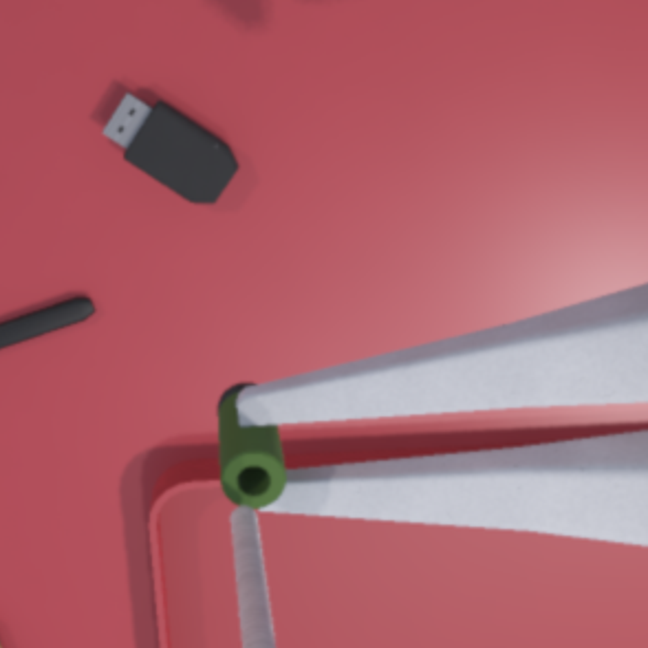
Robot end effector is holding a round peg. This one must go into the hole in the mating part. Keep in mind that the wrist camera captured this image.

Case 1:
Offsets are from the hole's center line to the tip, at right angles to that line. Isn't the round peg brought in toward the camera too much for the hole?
No
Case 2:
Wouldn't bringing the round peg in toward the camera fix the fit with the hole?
Yes
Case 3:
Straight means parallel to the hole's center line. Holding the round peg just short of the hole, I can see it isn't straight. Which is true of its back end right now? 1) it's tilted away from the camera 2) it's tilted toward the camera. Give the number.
2
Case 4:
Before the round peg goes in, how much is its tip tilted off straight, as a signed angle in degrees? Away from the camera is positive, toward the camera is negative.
+5°
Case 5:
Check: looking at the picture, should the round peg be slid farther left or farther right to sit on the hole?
Farther right
